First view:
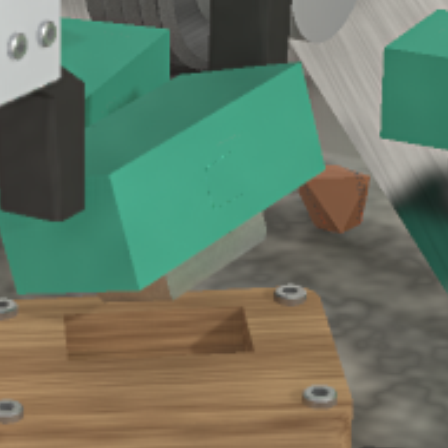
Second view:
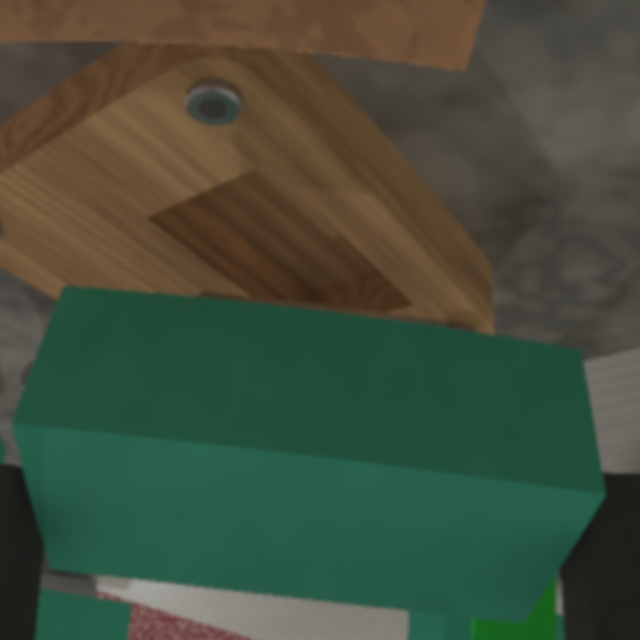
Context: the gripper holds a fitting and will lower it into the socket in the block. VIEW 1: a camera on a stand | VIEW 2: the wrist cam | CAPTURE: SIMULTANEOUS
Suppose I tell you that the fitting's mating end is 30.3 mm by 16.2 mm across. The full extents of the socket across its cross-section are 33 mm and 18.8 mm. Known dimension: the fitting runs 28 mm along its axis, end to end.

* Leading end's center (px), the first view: (185, 270)
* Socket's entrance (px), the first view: (156, 333)
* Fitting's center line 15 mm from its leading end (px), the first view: (164, 191)
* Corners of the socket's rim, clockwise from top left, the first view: (63, 314), (243, 306), (254, 352), (67, 361)
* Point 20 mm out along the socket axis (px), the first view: (156, 231)
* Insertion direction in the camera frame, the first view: [0.06, 0.86, 0.50]
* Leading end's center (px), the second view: (316, 349)
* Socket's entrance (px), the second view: (286, 261)
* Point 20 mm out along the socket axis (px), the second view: (272, 399)
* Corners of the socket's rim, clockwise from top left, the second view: (145, 218), (267, 163), (414, 304), (301, 336)
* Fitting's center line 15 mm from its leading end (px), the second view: (308, 441)
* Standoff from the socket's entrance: 11 mm
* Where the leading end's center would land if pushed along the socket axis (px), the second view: (322, 277)
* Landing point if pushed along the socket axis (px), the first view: (185, 326)

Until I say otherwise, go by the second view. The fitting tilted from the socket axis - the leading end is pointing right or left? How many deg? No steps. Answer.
Right, 1°

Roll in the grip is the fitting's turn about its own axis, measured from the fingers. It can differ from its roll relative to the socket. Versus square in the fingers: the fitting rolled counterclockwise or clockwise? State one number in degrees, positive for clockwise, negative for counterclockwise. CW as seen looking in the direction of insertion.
5

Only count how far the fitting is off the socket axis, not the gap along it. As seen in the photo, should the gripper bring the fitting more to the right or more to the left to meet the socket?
It should bring it more to the left.

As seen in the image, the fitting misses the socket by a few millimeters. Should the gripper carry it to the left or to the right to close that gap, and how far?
To the left, 5 mm

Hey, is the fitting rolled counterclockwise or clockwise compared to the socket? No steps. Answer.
Counterclockwise

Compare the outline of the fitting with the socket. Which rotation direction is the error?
Counterclockwise

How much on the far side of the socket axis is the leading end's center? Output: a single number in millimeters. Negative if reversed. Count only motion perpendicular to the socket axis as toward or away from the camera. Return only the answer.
3

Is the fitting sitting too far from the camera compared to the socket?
Yes

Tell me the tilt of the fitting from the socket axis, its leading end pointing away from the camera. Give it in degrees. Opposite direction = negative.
16
